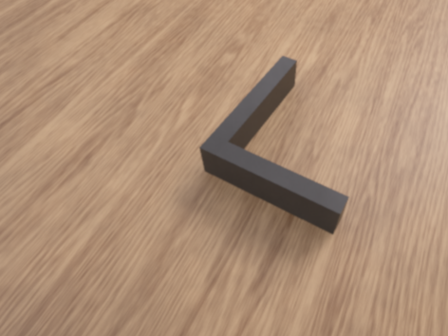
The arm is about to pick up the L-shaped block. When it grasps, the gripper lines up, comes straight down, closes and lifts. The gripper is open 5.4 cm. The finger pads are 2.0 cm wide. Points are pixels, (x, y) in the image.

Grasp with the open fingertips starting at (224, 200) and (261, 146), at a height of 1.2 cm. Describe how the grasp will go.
It's held firmly, and lifts cleanly.
